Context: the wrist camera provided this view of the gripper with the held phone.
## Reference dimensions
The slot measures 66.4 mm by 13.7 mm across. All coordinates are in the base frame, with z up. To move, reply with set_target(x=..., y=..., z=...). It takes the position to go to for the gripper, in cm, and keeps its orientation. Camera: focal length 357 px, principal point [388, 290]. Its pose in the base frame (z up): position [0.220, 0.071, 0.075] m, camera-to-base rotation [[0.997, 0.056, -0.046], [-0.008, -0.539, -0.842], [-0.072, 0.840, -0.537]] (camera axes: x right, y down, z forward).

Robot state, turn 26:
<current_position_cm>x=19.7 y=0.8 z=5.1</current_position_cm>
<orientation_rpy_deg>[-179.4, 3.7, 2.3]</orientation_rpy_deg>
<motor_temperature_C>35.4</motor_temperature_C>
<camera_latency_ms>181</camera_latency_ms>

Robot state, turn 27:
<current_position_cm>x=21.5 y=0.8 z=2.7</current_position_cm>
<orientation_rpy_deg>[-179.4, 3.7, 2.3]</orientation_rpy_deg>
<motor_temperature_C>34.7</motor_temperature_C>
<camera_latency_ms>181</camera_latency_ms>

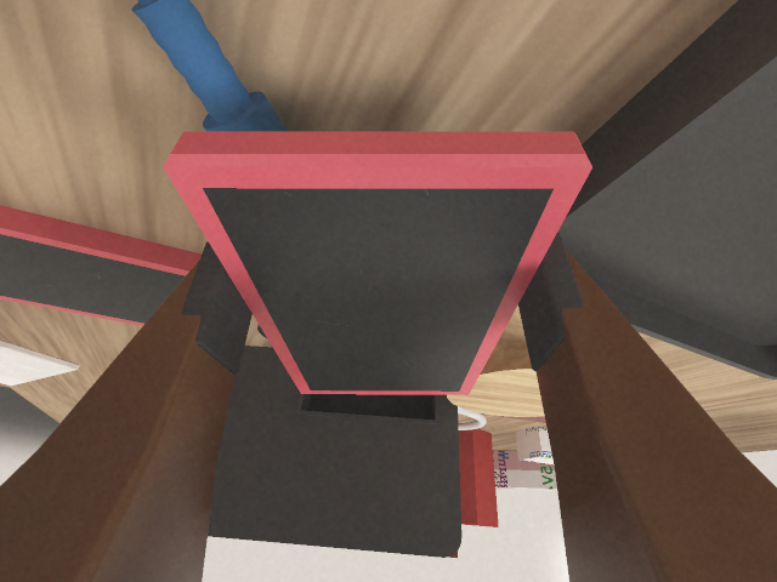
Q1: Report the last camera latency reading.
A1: 181 ms
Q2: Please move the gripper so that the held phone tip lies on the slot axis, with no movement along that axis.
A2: set_target(x=20.5, y=0.8, z=2.0)
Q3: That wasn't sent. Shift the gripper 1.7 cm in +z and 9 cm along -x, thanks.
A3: set_target(x=12.5, y=0.8, z=4.4)
